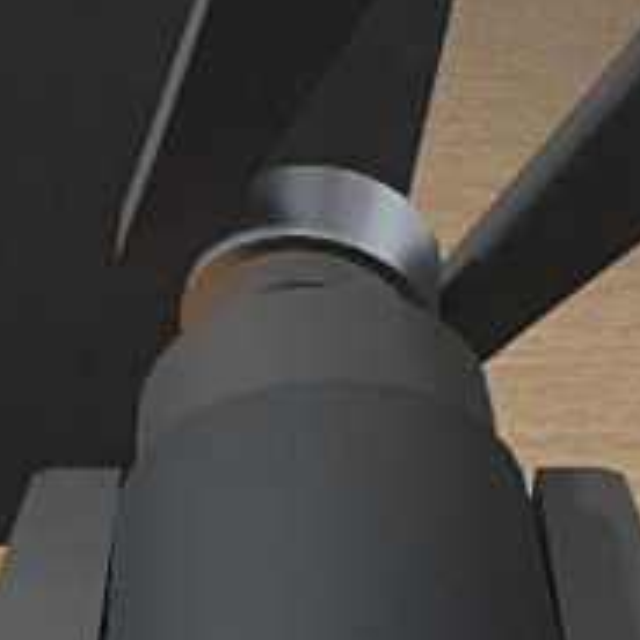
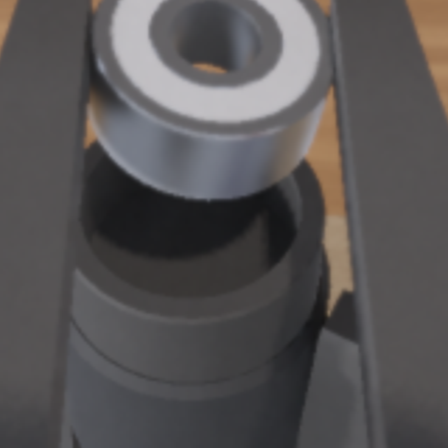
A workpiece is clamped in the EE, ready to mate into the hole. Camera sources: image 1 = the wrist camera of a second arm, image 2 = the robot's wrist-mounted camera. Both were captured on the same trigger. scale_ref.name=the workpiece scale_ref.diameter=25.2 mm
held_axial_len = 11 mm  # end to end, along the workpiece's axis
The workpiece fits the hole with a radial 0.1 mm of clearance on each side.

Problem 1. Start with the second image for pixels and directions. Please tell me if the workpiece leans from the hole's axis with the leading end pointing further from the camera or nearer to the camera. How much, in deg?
Further, 7°
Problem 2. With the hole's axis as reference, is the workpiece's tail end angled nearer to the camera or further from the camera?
Nearer
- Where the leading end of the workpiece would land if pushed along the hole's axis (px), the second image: [202, 185]
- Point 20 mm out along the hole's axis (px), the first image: [304, 275]
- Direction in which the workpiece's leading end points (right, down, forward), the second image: [-0.13, 0.68, 0.72]
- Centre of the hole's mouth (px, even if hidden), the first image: [315, 417]
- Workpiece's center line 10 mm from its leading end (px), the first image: [319, 267]
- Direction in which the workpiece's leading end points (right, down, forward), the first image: [-0.11, 0.74, -0.66]
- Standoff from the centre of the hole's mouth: 14.5 mm
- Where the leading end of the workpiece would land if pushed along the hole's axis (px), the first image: [315, 440]
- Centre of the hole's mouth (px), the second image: [190, 203]
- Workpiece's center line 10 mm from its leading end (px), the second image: [215, 39]
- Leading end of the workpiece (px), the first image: [307, 334]
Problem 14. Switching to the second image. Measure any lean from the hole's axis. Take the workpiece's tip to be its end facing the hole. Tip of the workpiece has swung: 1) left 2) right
1
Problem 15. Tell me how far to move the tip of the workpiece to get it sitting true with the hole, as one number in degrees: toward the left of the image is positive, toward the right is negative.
-7°
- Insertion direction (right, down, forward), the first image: [0.06, 0.72, -0.69]
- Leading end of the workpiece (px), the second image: [202, 99]
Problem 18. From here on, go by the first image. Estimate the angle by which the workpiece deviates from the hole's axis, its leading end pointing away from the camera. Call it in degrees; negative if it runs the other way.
2
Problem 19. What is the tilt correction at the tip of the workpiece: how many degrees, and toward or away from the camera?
2° toward the camera
